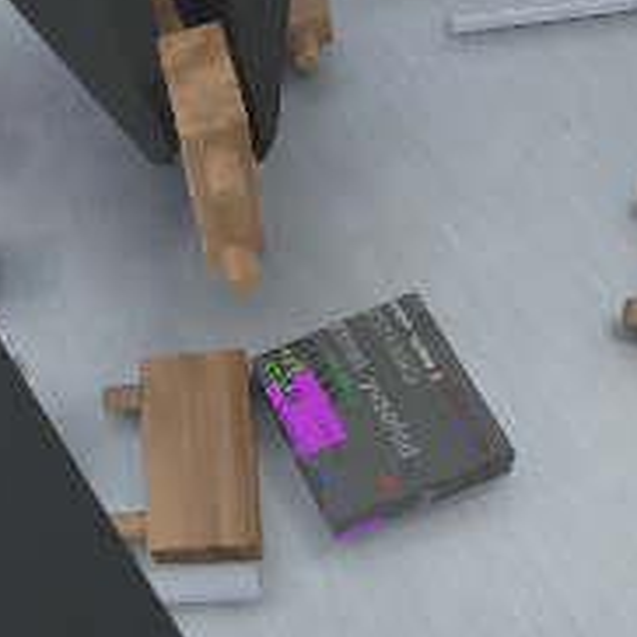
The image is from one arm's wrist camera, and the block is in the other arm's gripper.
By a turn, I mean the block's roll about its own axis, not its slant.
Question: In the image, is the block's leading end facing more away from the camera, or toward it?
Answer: toward
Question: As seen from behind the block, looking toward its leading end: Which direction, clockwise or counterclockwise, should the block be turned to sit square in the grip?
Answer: counterclockwise
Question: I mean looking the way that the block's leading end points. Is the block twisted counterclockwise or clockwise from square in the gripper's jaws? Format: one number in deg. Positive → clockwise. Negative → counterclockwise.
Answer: 21.8
